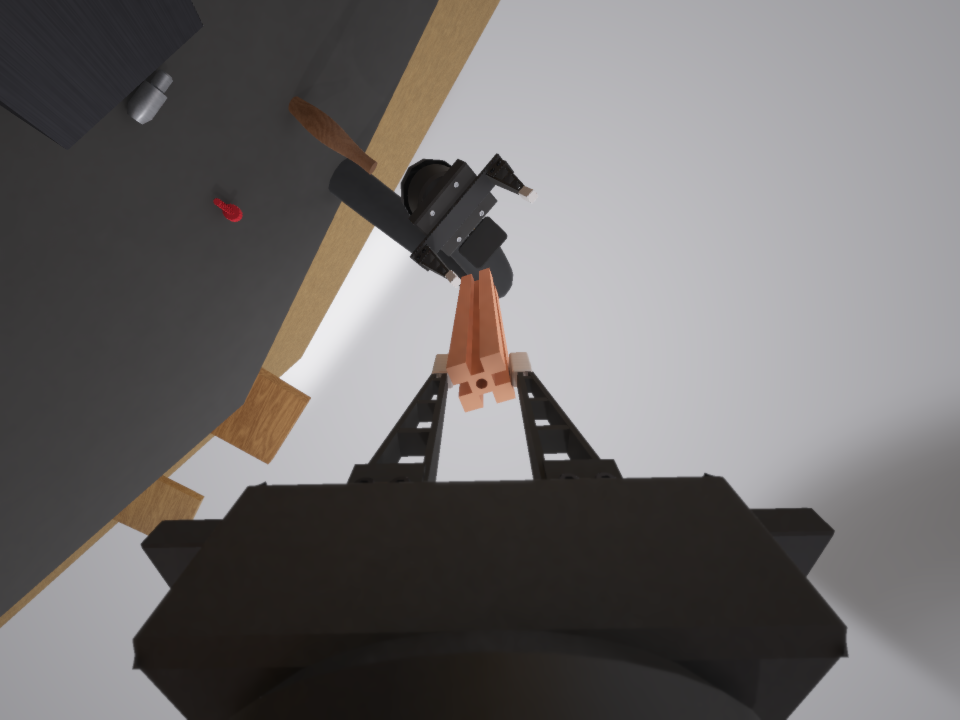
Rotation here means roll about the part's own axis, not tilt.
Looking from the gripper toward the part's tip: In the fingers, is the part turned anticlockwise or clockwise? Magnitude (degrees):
17° anticlockwise
